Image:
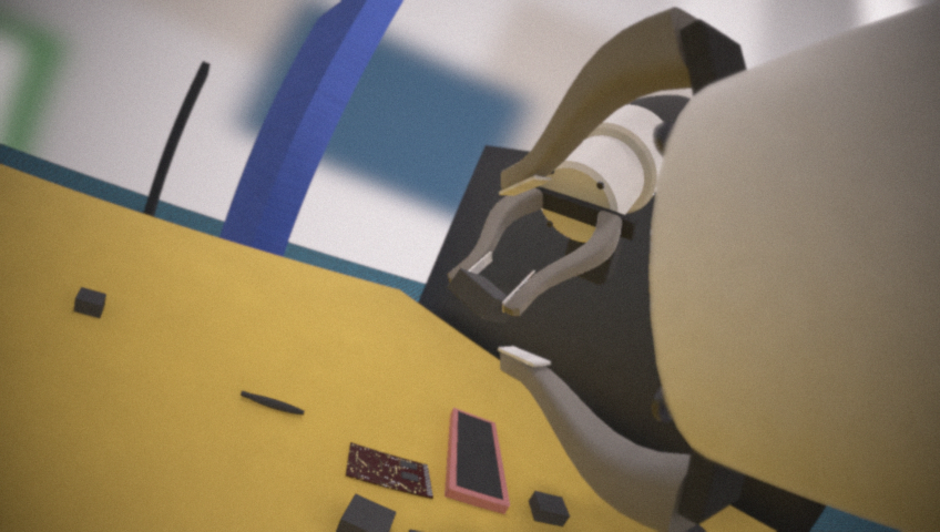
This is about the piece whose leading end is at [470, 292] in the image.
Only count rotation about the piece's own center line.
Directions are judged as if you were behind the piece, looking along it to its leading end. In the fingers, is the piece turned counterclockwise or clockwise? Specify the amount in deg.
12.5° counterclockwise
